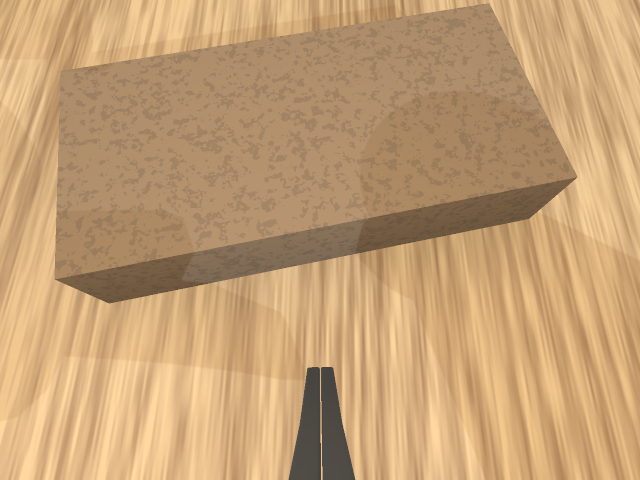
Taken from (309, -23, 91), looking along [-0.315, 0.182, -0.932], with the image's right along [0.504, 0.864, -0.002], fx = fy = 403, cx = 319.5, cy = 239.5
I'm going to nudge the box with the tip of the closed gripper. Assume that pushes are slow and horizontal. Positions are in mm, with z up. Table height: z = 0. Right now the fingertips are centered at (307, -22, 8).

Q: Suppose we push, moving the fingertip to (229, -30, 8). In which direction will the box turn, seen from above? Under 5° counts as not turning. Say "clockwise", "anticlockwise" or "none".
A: clockwise

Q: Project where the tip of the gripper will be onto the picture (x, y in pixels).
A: (138, 118)

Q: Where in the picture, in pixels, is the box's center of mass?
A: (305, 148)
